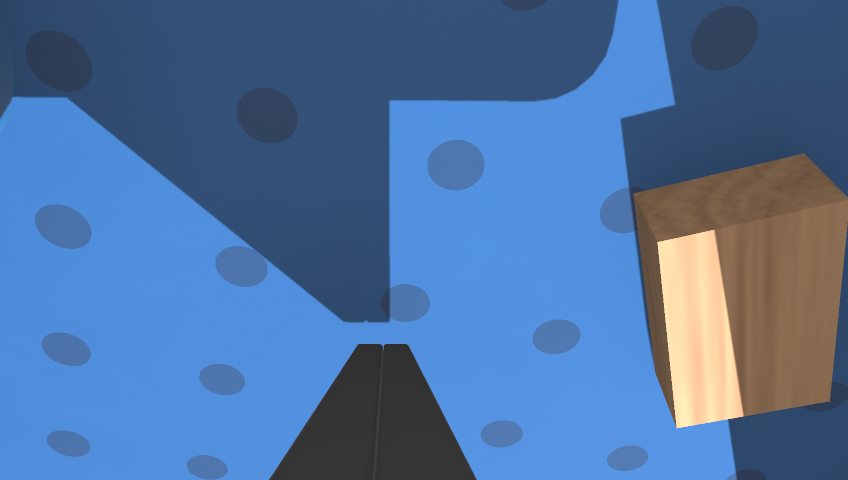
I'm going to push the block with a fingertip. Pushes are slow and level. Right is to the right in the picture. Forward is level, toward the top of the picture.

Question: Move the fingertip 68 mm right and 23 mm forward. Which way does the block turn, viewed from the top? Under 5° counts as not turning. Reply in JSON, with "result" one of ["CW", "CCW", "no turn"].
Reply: {"result": "CW"}

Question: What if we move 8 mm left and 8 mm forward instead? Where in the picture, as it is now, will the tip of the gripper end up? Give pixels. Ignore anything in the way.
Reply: (346, 341)
